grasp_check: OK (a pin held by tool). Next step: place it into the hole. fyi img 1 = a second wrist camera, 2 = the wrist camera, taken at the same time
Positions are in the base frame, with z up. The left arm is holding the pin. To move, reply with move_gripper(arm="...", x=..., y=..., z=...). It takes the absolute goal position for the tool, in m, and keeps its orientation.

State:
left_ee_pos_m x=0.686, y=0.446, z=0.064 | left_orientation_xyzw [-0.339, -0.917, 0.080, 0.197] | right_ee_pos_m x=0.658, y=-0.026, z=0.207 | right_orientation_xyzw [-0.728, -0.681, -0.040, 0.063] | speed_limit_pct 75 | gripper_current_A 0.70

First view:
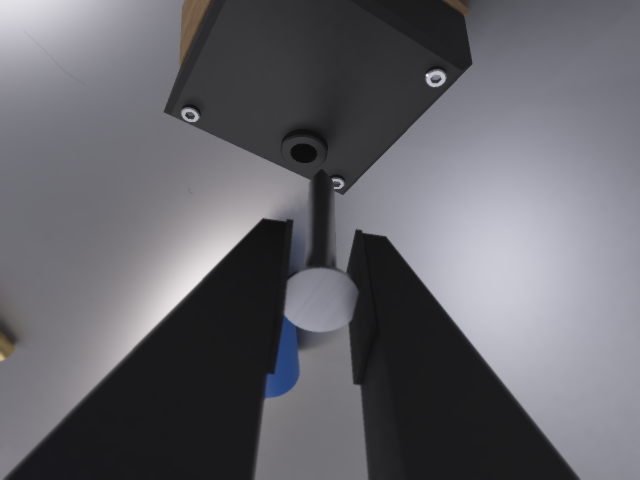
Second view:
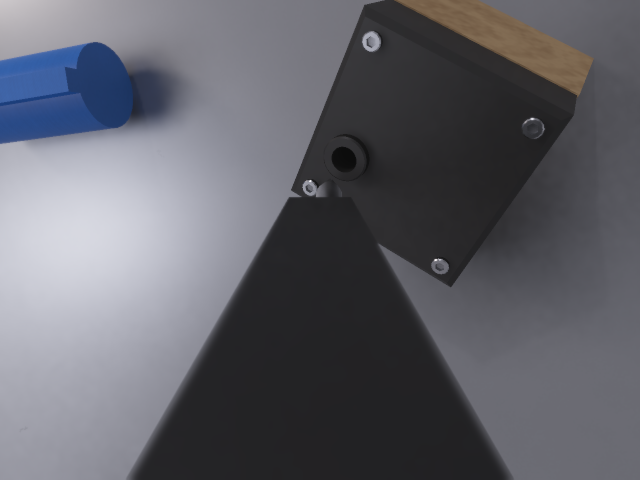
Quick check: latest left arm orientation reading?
[-0.339, -0.917, 0.080, 0.197]
